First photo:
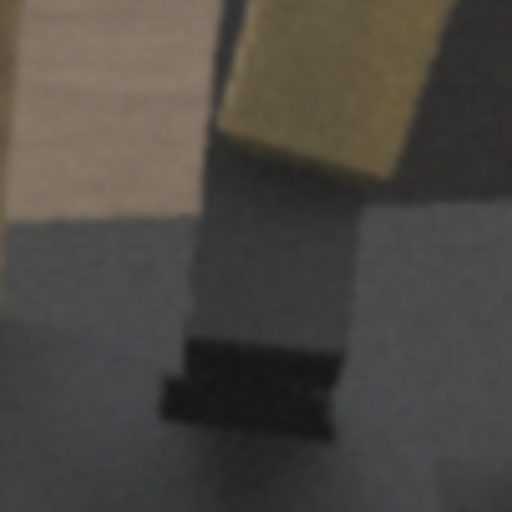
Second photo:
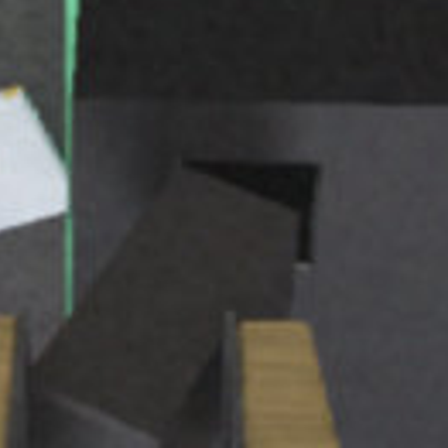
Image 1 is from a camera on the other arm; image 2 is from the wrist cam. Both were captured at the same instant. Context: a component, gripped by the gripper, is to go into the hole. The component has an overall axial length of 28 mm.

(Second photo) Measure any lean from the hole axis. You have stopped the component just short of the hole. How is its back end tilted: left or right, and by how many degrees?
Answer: Left, 28°

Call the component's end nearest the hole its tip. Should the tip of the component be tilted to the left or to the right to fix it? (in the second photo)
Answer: The tip should be tilted to the left.

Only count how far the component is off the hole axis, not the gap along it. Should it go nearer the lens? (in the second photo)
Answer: No

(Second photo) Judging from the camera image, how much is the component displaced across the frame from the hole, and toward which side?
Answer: 0.8 mm toward the left

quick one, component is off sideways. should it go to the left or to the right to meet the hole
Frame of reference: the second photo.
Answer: to the right
